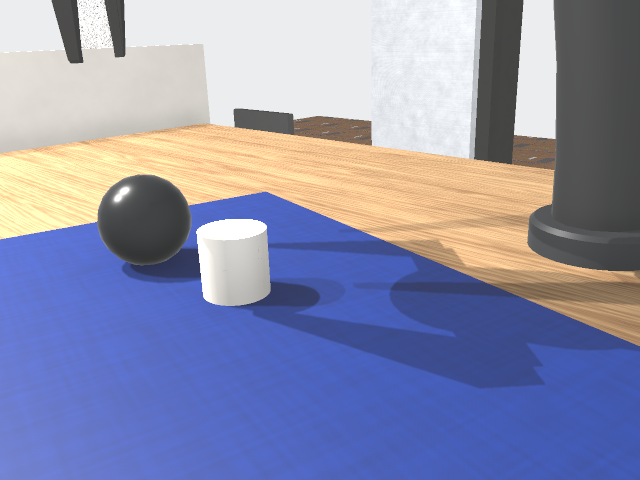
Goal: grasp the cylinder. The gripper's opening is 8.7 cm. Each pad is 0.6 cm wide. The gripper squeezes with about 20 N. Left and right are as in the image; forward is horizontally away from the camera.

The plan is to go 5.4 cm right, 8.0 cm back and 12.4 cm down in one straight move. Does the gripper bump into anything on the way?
Yes.
